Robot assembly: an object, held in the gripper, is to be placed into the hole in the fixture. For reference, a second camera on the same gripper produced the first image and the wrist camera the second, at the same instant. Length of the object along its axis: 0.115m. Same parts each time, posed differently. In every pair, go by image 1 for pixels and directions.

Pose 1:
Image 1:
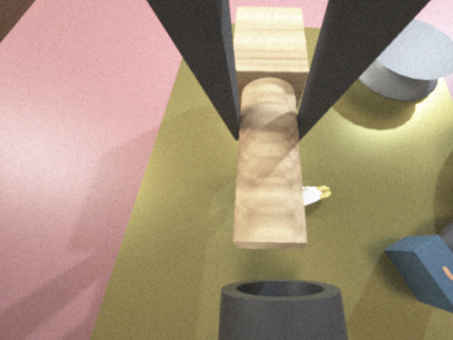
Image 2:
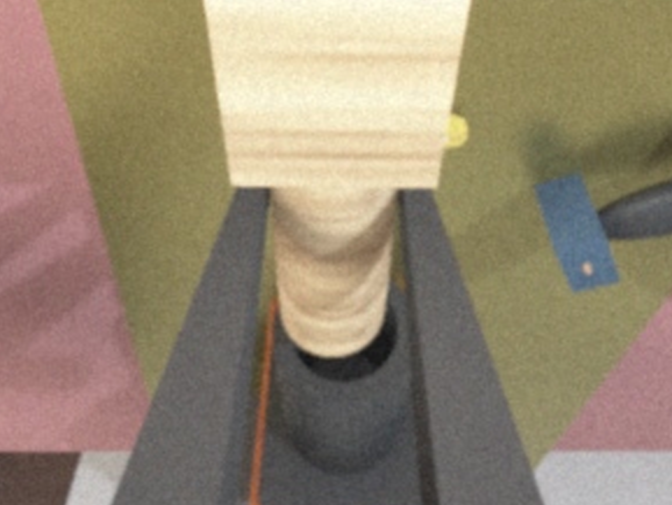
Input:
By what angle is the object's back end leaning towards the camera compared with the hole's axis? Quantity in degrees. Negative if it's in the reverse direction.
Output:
0
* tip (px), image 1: (269, 248)
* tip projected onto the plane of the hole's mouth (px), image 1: (270, 288)

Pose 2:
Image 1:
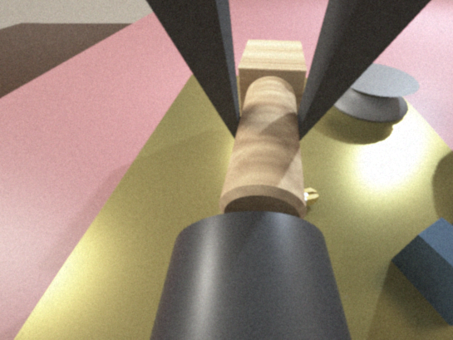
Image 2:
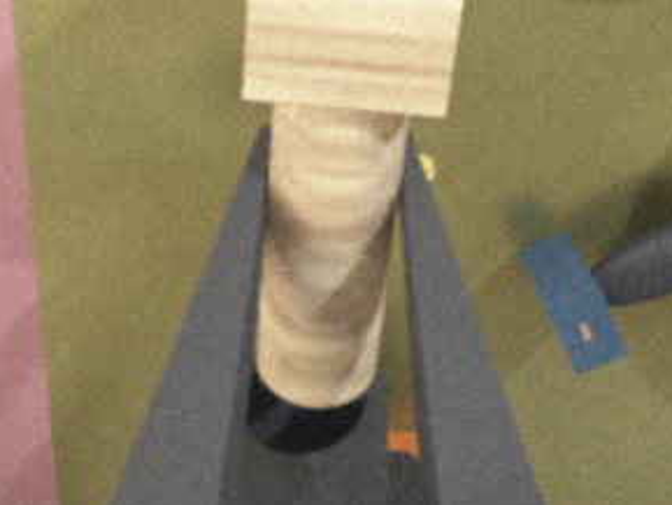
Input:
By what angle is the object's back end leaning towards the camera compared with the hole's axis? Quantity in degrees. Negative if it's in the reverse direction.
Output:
0
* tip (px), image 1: (261, 217)
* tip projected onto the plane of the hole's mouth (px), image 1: (262, 249)
